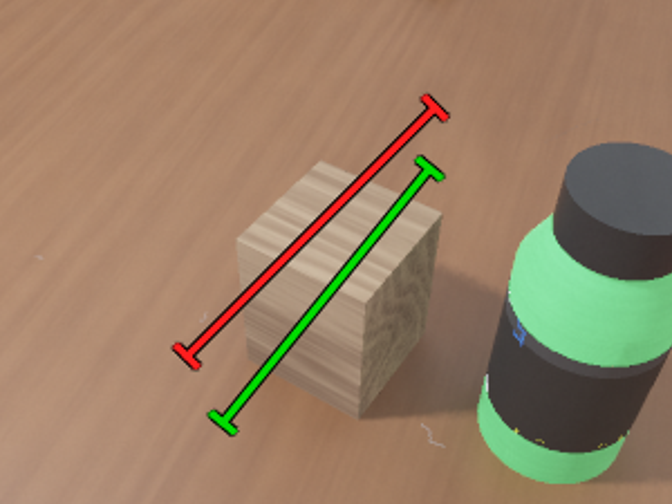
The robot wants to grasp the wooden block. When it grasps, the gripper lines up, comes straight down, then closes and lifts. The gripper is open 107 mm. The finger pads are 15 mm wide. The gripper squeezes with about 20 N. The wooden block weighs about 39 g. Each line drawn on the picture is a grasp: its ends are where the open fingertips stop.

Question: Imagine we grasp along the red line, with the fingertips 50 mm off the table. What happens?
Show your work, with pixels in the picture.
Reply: Open fingertips: (186, 356) and (434, 107)
Way in: clear.
Between the pads: nothing. They close 3 mm short of it.
Answer: The fingers miss it, and close on air.
